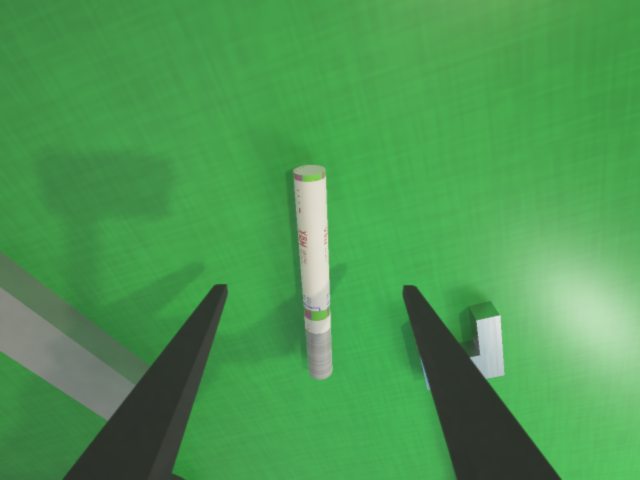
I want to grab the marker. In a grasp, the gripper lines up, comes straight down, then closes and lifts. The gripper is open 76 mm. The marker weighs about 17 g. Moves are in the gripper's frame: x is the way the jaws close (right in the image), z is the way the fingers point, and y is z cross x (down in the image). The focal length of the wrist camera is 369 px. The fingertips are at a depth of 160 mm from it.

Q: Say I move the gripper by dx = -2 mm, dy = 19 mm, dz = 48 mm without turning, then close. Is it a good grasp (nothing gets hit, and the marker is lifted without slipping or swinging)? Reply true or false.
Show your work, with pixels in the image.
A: Open fingertips: (245, 264) and (377, 265)
Their height above the table: 6 mm
Way in: clear.
The fingers overlap it by 10 mm from their tips.
Width at the pads: 15 mm
Once gripped, the pads press on it head-on.
Weight: about 17 g
Center of mass: (315, 286), 13 mm horizontally from the middle of where it's gripped
The pads can hold that.
Answer: true

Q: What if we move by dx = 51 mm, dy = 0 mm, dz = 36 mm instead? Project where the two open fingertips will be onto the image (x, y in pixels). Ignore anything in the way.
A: (341, 247) and (486, 248)

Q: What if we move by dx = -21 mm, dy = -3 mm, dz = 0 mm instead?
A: (178, 282) and (356, 283)
